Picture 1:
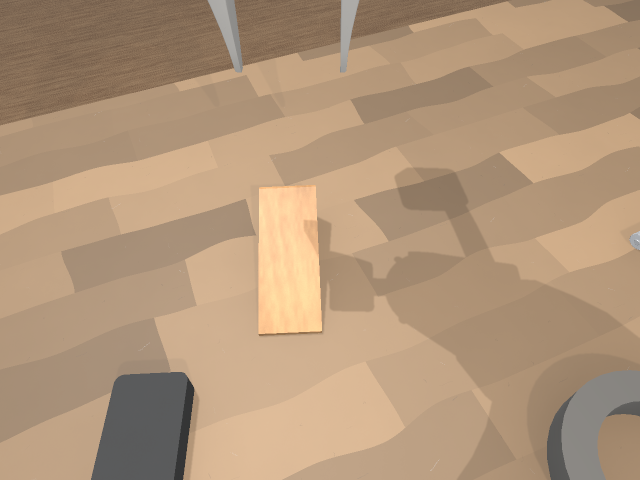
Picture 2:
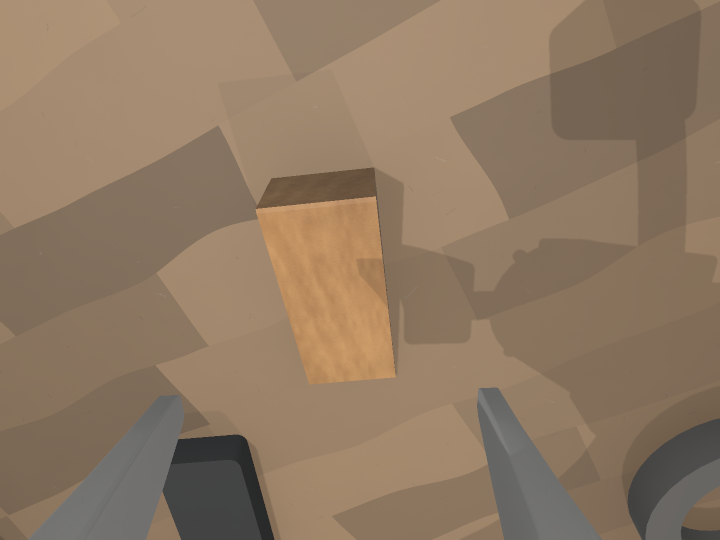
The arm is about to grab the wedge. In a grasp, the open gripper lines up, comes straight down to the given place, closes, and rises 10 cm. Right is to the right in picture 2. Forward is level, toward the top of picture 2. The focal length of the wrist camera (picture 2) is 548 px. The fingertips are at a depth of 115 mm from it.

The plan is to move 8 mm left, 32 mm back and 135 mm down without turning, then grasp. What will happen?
It's held firmly, and lifts cleanly.

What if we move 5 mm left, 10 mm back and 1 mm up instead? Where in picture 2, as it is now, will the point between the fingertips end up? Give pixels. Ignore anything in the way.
(307, 438)

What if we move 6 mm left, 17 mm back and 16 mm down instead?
(312, 413)

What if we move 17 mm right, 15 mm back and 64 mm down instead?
(394, 308)

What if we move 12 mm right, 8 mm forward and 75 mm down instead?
(380, 228)

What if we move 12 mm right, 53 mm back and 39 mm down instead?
(378, 451)

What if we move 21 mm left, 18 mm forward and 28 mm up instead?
(175, 429)

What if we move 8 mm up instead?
(326, 430)
